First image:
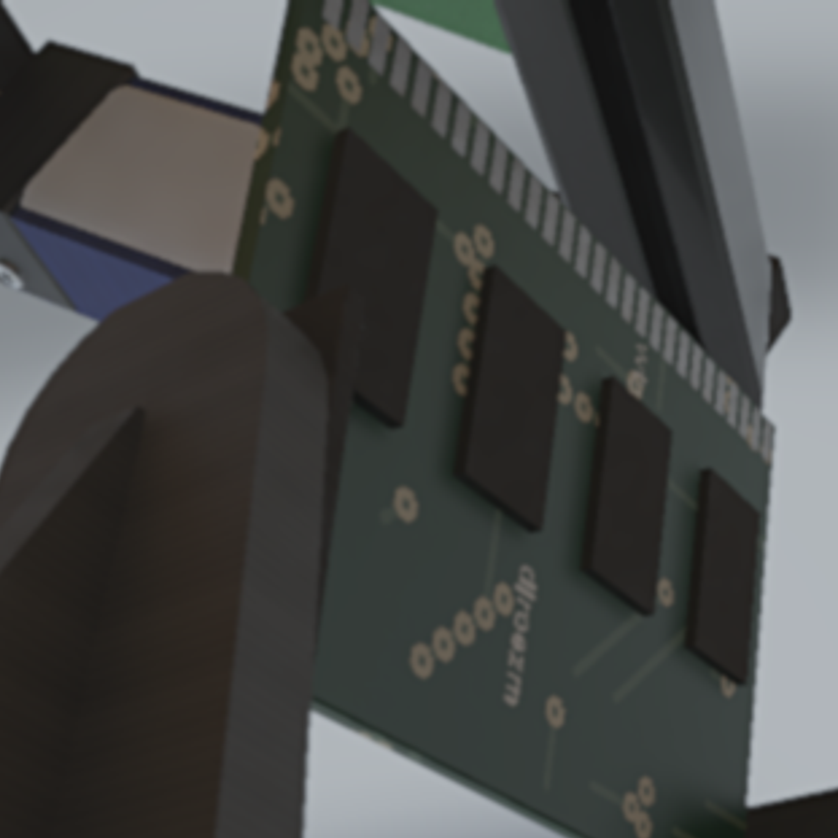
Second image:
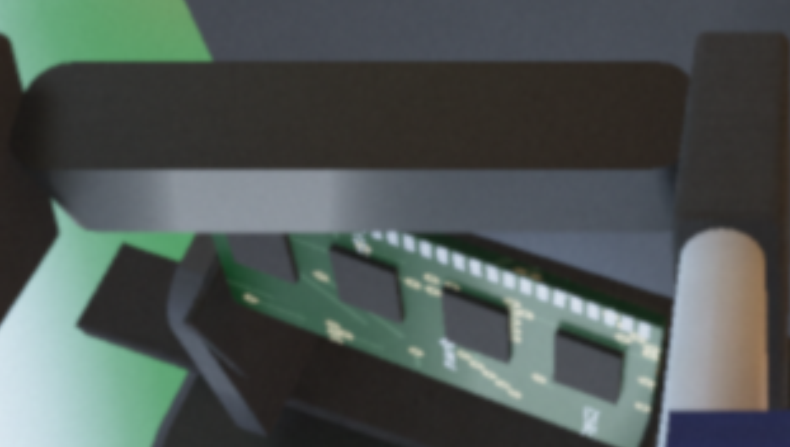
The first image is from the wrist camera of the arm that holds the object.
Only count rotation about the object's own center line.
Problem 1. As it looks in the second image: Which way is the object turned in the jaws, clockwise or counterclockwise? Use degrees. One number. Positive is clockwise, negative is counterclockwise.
0
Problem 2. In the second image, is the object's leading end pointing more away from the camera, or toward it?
toward
